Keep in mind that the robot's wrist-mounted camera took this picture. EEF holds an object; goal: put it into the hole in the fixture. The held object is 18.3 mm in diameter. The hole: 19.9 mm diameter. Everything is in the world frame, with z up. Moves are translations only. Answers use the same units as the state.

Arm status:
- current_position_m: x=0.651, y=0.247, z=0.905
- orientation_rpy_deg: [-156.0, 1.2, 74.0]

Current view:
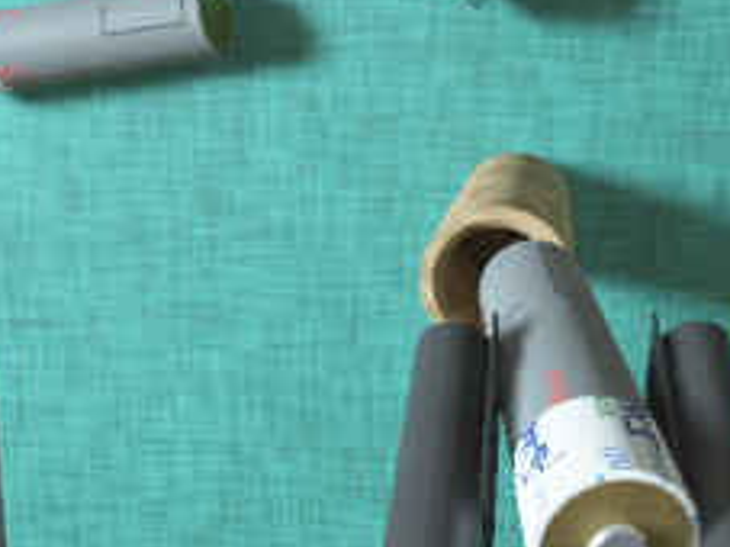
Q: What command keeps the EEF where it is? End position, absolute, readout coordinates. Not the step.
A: x=0.651, y=0.247, z=0.905
